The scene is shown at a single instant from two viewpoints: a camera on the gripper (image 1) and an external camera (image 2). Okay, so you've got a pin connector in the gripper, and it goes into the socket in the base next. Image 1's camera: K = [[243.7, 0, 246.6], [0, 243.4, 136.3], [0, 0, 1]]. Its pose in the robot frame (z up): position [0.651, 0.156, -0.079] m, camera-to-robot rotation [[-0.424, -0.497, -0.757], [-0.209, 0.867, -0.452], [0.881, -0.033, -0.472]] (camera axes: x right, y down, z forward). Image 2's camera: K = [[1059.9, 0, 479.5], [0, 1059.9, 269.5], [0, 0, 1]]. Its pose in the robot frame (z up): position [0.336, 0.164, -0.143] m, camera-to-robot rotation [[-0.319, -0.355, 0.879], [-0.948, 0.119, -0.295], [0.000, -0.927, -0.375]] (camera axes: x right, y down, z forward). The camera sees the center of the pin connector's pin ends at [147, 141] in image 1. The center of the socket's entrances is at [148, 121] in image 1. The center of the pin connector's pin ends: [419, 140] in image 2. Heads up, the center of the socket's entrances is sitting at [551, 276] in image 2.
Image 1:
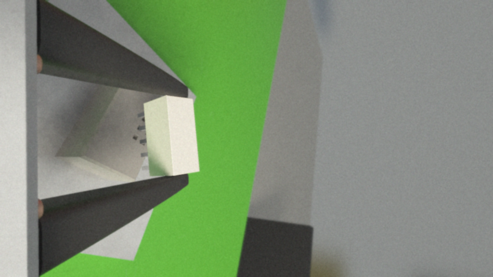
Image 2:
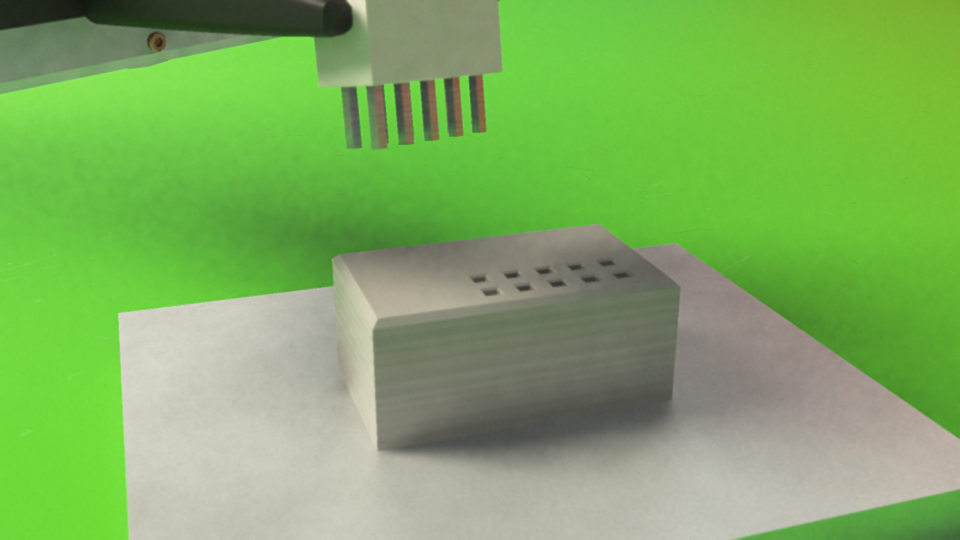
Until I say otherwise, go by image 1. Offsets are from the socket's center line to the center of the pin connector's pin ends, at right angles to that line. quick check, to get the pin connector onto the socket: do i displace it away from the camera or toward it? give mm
away from the camera, 27.7 mm
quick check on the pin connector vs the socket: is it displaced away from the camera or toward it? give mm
toward the camera, 27.7 mm
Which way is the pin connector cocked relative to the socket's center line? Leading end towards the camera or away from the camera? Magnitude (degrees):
away, 9 degrees
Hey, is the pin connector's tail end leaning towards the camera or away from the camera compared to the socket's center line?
towards
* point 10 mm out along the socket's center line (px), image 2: [552, 235]
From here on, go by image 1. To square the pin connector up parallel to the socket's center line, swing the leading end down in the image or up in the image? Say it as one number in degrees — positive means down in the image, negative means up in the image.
-5
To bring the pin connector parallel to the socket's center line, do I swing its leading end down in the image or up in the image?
up
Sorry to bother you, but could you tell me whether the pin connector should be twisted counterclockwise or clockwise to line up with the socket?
Clockwise
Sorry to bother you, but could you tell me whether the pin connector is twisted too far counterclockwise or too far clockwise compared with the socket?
Counterclockwise
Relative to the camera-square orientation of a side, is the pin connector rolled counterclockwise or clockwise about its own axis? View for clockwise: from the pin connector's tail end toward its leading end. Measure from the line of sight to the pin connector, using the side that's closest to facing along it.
clockwise
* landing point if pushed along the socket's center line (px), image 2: [422, 266]
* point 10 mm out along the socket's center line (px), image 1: [157, 121]
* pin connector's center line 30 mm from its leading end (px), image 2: [408, 3]
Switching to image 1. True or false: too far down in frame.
True
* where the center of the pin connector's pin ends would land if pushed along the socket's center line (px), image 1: [116, 142]
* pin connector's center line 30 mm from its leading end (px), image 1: [177, 136]
